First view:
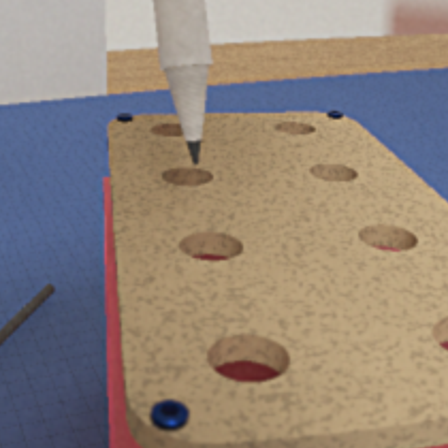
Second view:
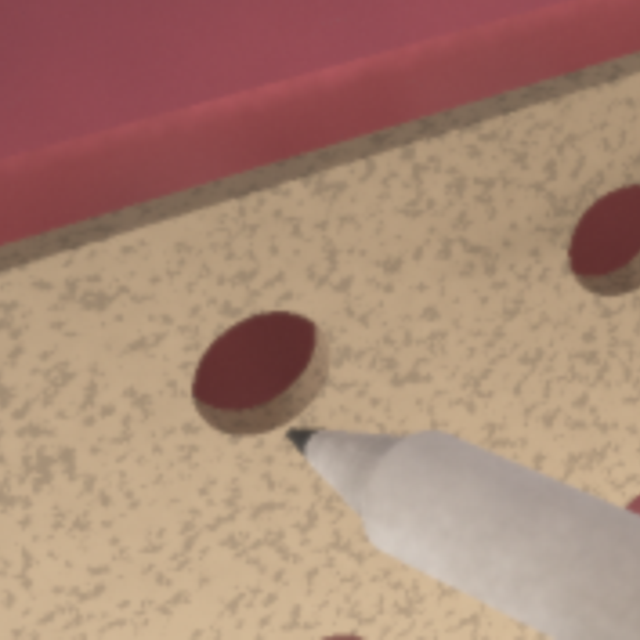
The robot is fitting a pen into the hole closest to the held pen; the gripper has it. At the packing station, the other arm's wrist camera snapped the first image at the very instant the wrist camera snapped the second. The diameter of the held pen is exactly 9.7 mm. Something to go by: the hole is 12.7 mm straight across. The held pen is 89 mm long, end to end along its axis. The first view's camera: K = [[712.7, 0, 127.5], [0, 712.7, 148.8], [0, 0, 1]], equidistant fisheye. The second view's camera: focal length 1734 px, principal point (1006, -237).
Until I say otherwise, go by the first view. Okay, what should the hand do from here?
Tilt the pen's rear end 7 deg right and 18 deg to the near side, pivoting on its leading end. Shift the pen 3.5 mm right and 1.7 mm to the far side. Then guide it straight in.
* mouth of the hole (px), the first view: (211, 245)
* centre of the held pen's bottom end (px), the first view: (196, 164)
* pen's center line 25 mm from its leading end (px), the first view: (182, 30)
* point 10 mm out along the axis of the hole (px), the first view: (213, 199)
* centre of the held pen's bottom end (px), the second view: (291, 433)
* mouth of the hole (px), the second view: (262, 373)
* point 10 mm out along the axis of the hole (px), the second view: (289, 423)
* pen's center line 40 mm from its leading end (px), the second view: (593, 574)
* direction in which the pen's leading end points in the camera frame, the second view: [-0.81, -0.03, 0.59]
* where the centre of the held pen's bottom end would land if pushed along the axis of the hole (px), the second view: (244, 344)
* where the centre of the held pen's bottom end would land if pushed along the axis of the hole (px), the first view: (193, 249)

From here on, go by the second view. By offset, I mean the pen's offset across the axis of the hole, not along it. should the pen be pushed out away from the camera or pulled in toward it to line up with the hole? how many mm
pushed out away from the camera, 3.9 mm

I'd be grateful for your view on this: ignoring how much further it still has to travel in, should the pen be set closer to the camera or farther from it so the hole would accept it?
farther
